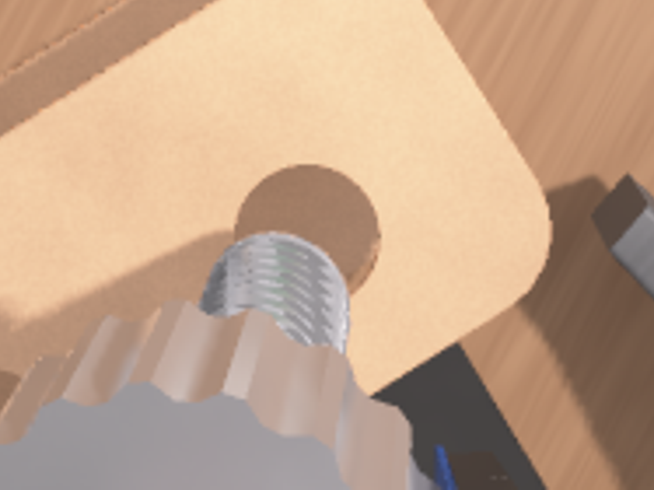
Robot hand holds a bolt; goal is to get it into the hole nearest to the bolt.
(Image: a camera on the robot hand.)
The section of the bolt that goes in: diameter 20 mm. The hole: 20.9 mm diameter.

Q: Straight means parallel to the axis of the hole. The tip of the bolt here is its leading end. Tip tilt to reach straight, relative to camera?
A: 2° toward the camera.
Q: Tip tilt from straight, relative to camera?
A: 2° away from the camera.
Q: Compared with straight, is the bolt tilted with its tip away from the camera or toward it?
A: It's tilted with its tip away from the camera.
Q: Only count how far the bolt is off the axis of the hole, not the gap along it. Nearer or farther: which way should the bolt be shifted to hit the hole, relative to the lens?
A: Nearer
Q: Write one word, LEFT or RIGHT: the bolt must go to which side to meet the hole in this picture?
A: RIGHT
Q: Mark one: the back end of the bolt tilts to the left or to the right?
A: left
